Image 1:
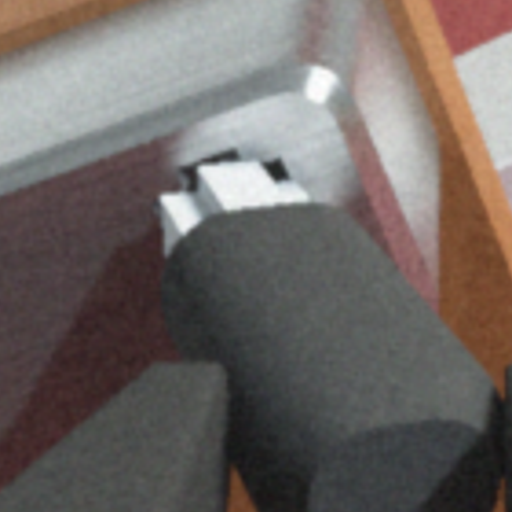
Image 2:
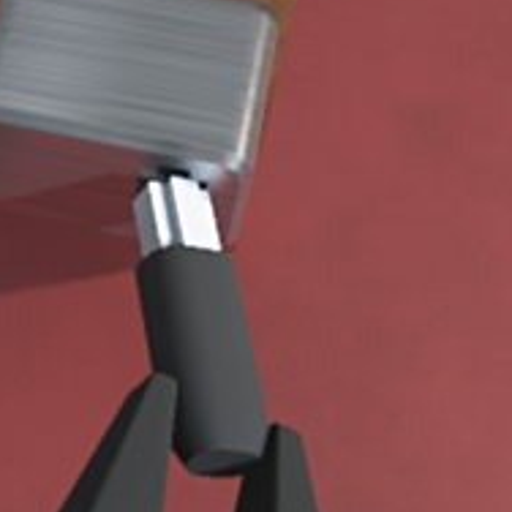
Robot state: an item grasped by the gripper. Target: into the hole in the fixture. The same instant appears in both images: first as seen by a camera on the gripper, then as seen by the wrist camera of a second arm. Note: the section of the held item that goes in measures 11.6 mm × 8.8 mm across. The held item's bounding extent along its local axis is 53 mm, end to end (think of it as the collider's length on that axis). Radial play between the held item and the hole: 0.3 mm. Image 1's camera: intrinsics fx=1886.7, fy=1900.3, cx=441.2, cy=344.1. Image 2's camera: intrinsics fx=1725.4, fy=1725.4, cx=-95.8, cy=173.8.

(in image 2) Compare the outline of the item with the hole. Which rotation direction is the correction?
Counterclockwise
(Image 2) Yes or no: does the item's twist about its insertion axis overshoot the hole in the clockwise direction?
Yes
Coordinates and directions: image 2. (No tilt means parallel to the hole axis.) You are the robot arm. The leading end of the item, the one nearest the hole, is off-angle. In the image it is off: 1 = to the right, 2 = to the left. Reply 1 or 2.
2
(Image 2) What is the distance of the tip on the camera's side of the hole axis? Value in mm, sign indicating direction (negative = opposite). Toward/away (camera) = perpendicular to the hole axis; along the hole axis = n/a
0
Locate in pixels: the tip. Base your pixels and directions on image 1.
(230, 224)
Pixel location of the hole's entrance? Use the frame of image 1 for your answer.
(232, 216)
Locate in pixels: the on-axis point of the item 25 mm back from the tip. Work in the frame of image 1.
(298, 328)
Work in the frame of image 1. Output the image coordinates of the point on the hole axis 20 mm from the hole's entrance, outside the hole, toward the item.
(207, 322)
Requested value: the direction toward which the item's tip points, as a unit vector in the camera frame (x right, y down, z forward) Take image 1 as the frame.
[-0.30, -0.36, 0.88]
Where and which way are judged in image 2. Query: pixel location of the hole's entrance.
(171, 187)
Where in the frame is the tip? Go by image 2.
(170, 196)
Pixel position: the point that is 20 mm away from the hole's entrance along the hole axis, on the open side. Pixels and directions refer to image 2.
(152, 276)
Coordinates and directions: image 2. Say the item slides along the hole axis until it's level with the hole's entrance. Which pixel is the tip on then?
(171, 186)
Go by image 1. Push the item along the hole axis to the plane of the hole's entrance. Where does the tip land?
(232, 214)
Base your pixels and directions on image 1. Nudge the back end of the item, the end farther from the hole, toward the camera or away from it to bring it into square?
Away from it
